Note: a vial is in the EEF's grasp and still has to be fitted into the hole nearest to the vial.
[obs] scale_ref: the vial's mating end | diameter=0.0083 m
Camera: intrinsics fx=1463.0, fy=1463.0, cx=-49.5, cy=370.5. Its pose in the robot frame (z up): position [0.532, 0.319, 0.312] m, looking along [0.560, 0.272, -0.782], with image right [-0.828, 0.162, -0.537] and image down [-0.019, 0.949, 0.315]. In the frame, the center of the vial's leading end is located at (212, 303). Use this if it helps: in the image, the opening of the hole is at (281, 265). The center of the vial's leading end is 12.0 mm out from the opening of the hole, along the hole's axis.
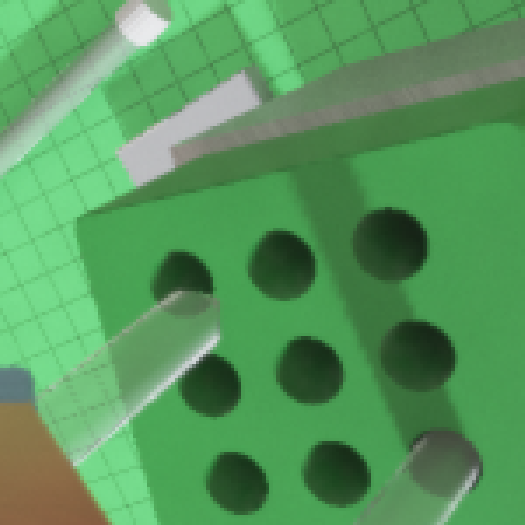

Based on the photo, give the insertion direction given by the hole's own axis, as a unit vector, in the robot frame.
[0.00, 0.00, -1.00]

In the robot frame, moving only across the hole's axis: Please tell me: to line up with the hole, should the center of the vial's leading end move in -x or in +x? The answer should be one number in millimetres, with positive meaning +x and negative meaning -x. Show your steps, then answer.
Move right ≈ 4.4 mm, along [-0.98, 0.19, 0.00]
Move down in the image ≈ -2.6 mm, along [0.19, 0.98, 0.00]
x: 4.4 × -0.98 + -2.6 × 0.19 = -4.8 mm
=> -4.8

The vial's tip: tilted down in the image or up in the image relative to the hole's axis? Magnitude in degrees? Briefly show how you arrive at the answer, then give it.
Tip at (212, 303)
30 mm back along its center line: (109, 387)
If it were straight, that would be at (106, 377)
The difference has a component of 8.8 px down in the image
At about 8.25 px/mm, that's 8.8 / 8.25 = 1.1 mm
Its rear end leans asin(1.1 / 30) = 2° that way, so its tip points up in the image
=> up, 2°

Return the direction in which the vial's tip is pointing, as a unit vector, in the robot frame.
[0.01, -0.04, -1.00]

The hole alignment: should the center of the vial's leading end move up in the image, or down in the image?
up

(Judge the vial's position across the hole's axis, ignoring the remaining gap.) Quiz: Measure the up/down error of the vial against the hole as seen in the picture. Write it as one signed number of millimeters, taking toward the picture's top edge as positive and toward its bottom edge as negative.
-2.6 mm

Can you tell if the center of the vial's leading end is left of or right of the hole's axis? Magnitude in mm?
left, 4.4 mm

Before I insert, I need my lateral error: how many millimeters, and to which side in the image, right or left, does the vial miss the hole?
4.4 mm, left

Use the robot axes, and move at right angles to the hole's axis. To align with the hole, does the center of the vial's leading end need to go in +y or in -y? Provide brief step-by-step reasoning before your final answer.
Move right ≈ 4.4 mm, along [-0.98, 0.19, 0.00]
Move down in the image ≈ -2.6 mm, along [0.19, 0.98, 0.00]
y: 4.4 × 0.19 + -2.6 × 0.98 = -1.7 mm
=> -y

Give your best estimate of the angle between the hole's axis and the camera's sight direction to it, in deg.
26°

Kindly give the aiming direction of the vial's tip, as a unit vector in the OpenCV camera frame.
[0.52, -0.35, 0.78]

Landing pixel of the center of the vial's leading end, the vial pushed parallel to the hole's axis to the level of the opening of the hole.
(248, 278)

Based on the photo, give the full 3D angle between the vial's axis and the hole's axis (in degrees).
2°
